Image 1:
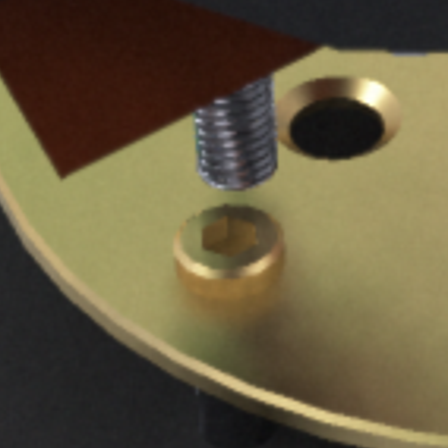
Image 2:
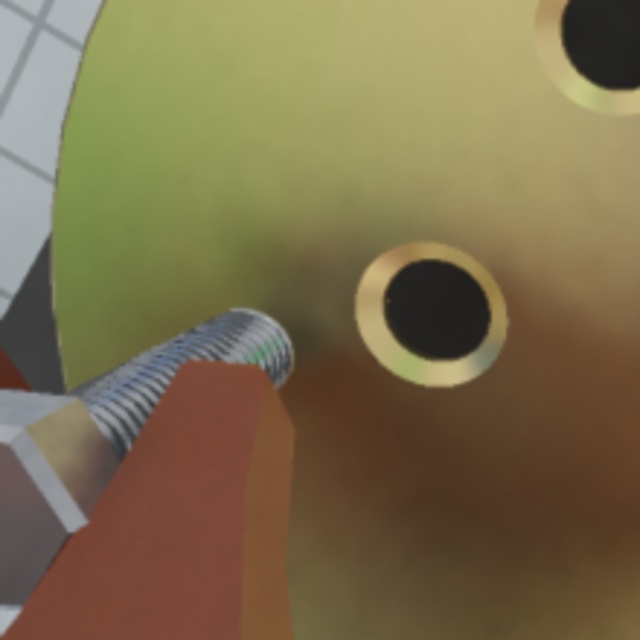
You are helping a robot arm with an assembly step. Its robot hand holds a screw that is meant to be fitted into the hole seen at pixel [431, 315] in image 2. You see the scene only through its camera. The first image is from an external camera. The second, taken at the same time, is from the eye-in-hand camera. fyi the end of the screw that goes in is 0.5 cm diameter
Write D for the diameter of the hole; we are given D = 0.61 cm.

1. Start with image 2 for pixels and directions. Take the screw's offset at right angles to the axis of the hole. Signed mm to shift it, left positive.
-9 mm
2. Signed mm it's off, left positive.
9 mm
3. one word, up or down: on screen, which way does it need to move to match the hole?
up
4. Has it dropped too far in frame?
Yes
